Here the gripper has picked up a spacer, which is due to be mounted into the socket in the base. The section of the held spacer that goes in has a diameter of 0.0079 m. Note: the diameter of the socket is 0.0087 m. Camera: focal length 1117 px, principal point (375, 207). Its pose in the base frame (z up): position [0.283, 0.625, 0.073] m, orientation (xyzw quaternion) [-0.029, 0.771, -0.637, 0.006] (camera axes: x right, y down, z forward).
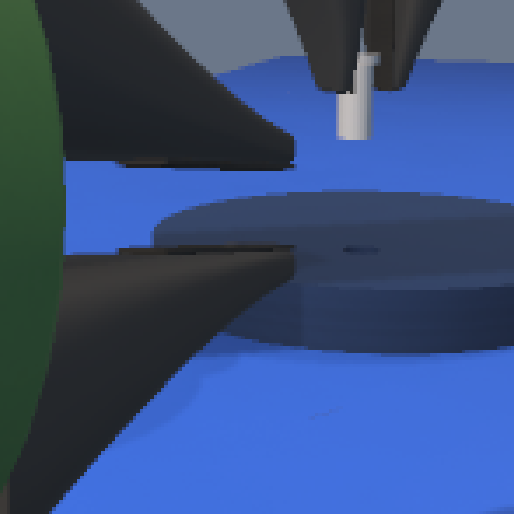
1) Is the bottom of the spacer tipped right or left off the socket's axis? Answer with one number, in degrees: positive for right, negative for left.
0
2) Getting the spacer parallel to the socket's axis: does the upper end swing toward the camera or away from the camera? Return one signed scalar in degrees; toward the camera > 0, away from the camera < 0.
0
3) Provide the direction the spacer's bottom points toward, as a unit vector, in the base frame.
[0.00, 0.00, -1.00]
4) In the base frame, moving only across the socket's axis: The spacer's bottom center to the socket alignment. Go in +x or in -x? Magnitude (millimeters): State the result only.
-x, 2.1 mm
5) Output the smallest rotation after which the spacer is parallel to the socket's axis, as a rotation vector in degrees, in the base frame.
[0, 0, 0]
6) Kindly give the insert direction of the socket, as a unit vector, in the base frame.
[0.00, 0.00, -1.00]
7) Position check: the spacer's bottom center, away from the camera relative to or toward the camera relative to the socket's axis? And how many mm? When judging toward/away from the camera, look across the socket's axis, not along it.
Can't tell exactly from this view: somewhere between 10.0 mm toward and 5.0 mm away. A closer look or another angle would help.
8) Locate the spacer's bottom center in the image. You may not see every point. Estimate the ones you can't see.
(354, 137)
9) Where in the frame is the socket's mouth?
(361, 250)
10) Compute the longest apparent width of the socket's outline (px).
37 px
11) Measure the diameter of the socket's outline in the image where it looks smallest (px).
9 px
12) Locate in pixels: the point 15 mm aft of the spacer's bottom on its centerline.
(356, 71)
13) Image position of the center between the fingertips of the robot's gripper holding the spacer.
(361, 91)
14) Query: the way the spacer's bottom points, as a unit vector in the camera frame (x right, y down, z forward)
[-0.03, 0.98, 0.19]
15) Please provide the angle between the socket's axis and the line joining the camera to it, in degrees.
77 deg
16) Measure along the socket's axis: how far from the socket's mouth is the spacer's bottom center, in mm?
26.6 mm
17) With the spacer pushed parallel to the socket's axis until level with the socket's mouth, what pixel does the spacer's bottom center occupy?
(351, 251)
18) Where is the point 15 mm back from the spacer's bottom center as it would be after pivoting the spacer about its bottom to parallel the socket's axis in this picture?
(356, 71)
